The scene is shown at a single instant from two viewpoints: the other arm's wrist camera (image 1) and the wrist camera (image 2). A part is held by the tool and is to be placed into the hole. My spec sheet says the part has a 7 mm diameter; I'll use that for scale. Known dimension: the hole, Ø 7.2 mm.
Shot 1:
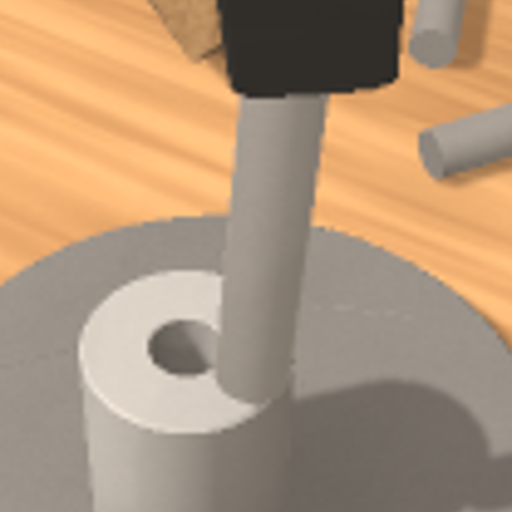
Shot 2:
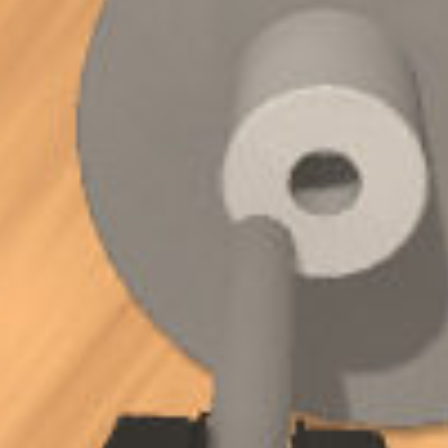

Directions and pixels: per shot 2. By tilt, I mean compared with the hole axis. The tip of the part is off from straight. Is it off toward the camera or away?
toward
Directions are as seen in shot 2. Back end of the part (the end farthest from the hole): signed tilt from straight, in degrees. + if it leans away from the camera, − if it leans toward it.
3.3°
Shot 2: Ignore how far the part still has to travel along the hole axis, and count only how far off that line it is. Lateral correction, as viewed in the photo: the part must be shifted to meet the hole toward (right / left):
Right
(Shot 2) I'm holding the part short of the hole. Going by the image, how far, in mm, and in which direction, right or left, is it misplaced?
6.2 mm, left
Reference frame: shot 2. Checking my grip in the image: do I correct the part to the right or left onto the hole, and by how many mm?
Right, 6.2 mm
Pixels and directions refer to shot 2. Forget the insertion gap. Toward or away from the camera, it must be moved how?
Toward the camera
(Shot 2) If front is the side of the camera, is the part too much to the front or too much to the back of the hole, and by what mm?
Too much to the back, 5.7 mm.
